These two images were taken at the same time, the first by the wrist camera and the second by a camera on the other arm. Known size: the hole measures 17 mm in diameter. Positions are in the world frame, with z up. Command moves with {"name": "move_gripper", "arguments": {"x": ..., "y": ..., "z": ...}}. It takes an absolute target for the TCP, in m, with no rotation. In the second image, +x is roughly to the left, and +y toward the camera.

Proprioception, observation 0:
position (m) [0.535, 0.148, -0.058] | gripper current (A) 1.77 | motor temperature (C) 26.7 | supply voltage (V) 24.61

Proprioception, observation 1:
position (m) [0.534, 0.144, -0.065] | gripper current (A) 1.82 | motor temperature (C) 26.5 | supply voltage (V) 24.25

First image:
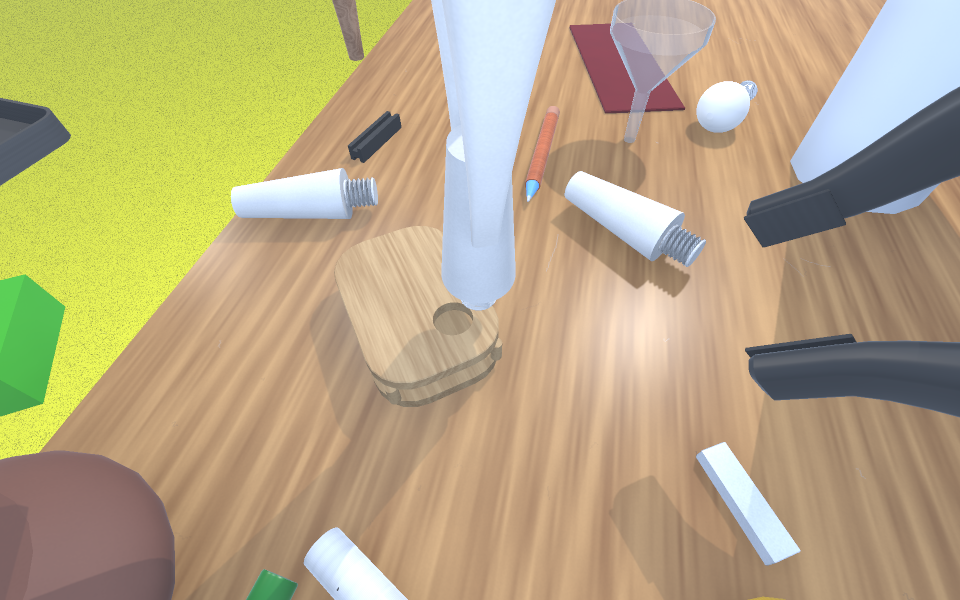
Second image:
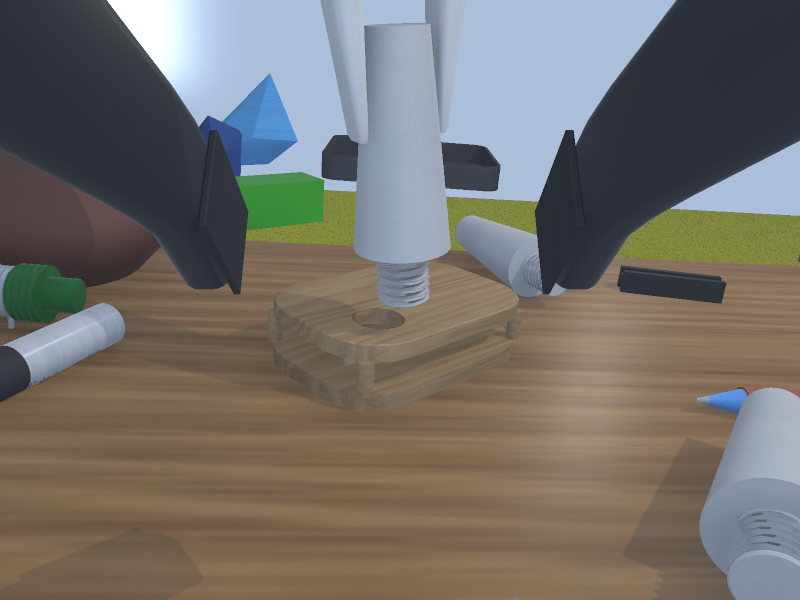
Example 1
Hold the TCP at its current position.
{"name": "move_gripper", "arguments": {"x": 0.534, "y": 0.144, "z": -0.065}}
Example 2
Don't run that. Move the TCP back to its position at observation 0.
{"name": "move_gripper", "arguments": {"x": 0.535, "y": 0.148, "z": -0.058}}
